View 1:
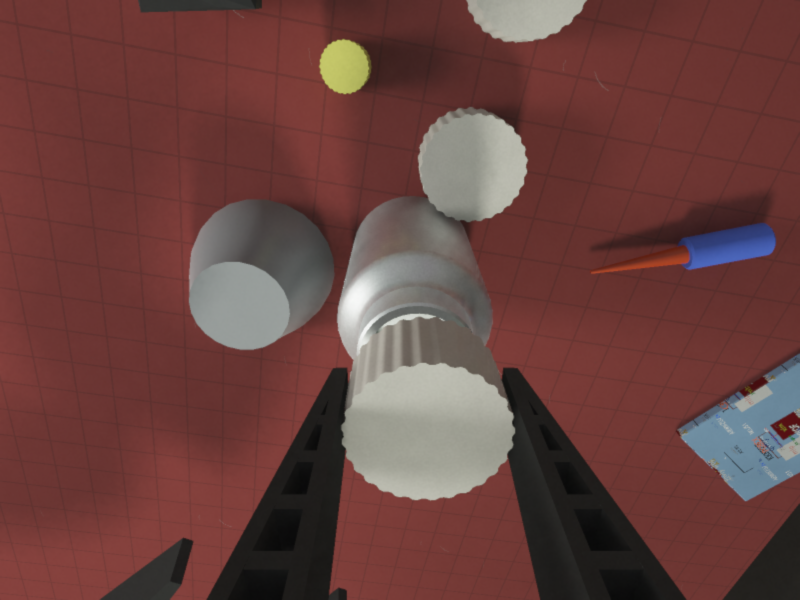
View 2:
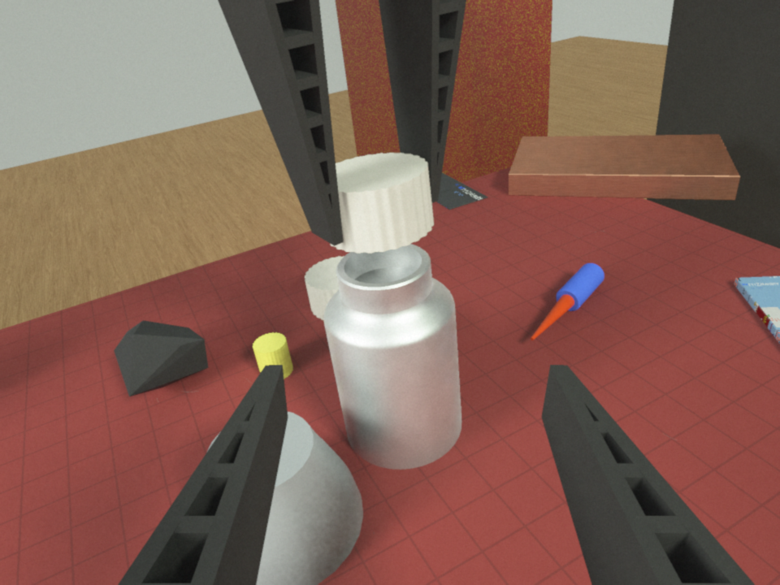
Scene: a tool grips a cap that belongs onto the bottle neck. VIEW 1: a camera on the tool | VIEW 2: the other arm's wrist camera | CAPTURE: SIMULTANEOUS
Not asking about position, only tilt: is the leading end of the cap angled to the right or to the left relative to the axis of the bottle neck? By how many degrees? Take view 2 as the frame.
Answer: right, 1°

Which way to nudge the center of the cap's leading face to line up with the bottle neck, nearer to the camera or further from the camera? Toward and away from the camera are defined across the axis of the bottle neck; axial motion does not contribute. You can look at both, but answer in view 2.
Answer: nearer

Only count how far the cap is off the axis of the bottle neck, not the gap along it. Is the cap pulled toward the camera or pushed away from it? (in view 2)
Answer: pushed

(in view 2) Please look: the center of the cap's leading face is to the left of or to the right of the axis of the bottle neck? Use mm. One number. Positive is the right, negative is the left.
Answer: 1

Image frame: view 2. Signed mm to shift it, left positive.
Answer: 1 mm

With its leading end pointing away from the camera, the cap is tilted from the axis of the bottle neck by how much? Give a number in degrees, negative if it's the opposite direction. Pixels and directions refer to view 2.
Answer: -2

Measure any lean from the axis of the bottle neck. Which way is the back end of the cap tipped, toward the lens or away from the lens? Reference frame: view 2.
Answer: Away from the lens
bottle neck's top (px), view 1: (416, 357)
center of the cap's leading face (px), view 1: (423, 382)
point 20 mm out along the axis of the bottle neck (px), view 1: (418, 392)
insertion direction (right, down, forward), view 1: [0.00, -0.46, 0.89]
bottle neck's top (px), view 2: (382, 262)
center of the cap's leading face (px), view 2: (379, 228)
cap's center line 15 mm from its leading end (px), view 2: (374, 195)
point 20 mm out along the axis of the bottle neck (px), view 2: (377, 222)
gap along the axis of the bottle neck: 16 mm
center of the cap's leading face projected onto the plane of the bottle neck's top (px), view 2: (383, 260)
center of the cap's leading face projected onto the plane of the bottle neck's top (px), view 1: (421, 354)
